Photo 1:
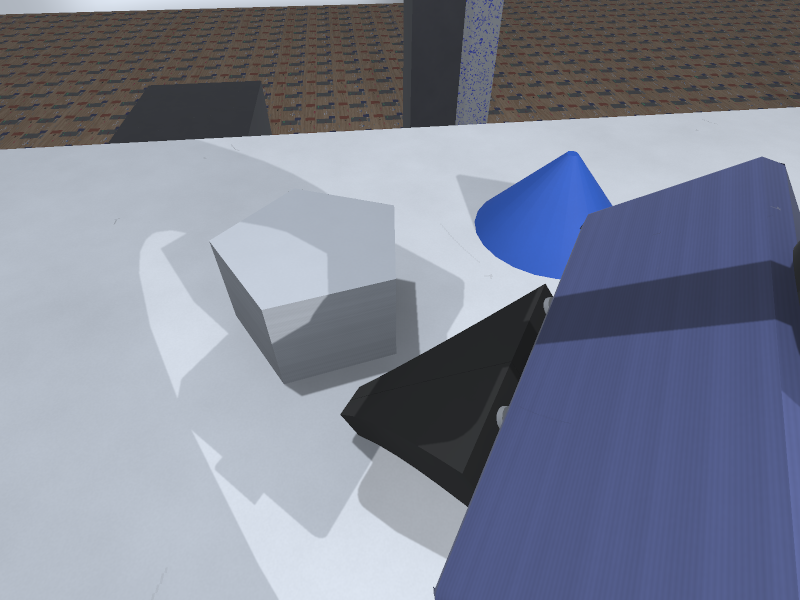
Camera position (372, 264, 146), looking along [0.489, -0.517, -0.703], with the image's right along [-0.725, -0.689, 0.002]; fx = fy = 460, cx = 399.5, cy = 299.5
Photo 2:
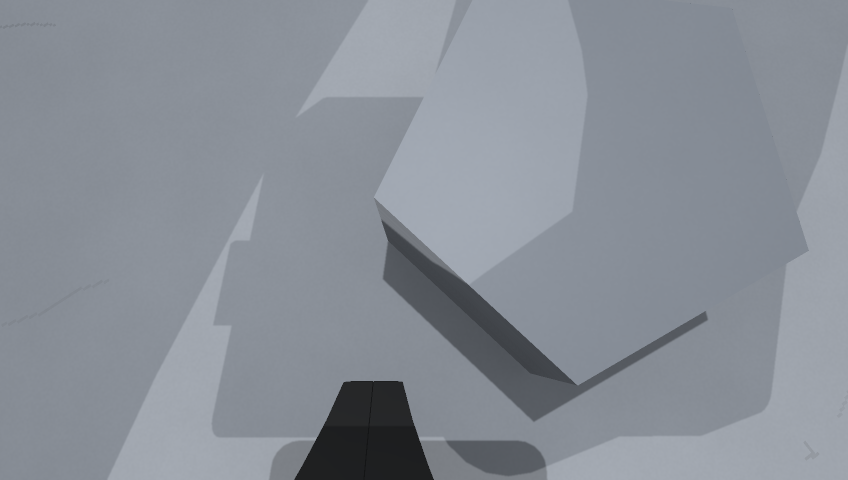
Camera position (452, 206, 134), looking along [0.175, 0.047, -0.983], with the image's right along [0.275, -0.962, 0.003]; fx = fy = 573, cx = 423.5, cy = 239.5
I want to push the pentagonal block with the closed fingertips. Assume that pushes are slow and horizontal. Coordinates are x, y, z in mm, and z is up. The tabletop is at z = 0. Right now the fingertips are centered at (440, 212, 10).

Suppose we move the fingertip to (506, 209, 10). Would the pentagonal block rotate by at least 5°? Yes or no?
Yes

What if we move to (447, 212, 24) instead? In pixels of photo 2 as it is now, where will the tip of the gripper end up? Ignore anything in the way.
(379, 362)

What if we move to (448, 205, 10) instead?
(417, 365)
